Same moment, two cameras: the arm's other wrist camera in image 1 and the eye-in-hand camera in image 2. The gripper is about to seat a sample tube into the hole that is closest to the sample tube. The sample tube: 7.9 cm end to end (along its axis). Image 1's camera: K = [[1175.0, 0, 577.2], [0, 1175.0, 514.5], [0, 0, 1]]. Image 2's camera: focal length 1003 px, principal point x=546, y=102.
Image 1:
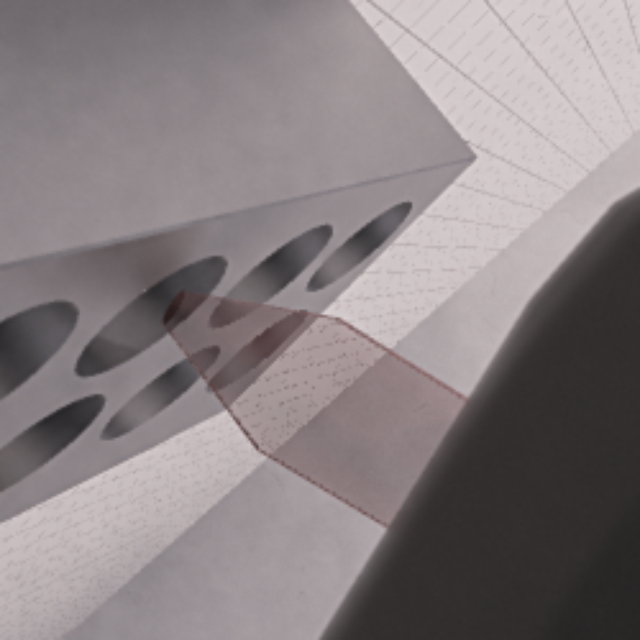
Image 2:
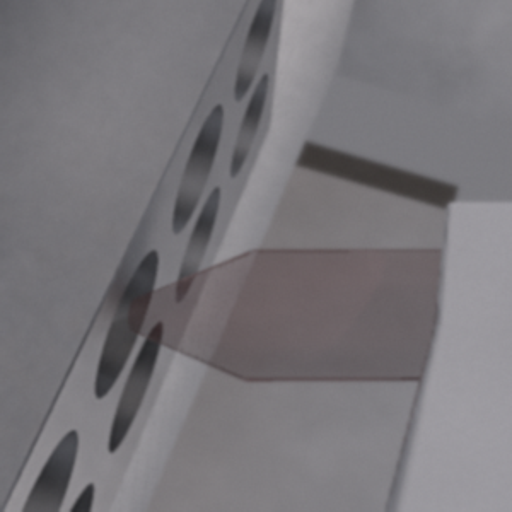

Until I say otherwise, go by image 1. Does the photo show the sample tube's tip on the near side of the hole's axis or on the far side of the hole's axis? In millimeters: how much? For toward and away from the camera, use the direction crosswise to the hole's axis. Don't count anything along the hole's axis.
near side, 1 mm
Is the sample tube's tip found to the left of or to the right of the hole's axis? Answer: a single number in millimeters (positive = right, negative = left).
2
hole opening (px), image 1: x=153, y=317
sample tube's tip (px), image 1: x=173, y=307
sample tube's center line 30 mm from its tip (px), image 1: x=400, y=446
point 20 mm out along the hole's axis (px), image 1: x=269, y=450
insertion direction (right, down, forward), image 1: [-0.64, -0.76, -0.10]
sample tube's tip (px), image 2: x=134, y=315
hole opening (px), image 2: x=128, y=323
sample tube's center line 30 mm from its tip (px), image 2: x=349, y=314
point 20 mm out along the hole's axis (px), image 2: x=266, y=360
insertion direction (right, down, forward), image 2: [-0.95, -0.30, -0.12]
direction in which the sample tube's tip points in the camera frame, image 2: [-1.00, 0.00, -0.02]
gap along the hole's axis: 1 mm
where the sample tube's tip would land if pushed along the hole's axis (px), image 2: x=128, y=313
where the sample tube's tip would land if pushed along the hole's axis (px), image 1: x=168, y=301
